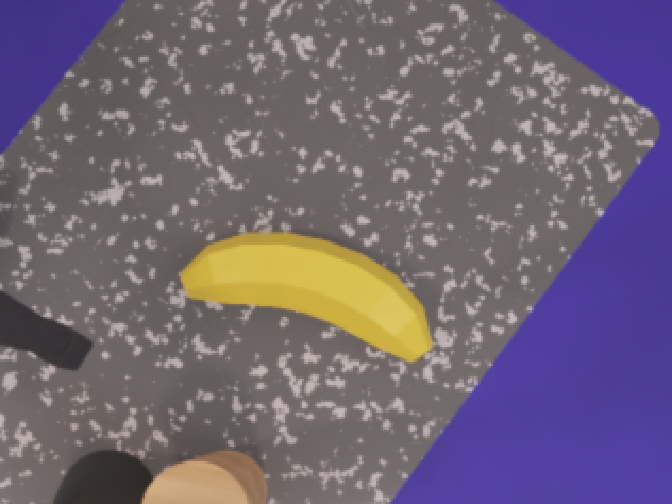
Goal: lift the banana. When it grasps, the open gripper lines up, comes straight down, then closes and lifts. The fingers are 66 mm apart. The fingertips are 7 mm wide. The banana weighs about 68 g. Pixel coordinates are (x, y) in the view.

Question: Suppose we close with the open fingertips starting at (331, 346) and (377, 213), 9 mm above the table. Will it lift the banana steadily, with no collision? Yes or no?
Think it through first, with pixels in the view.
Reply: Way in: clear.
The fingers overlap it by 21 mm from their tips.
Width at the pads: 34 mm
Once gripped, the pads press on it head-on.
Weight: about 68 g
Center of mass: (312, 285), 16 mm horizontally from the middle of where it's gripped
The pads can hold that.
Answer: Yes
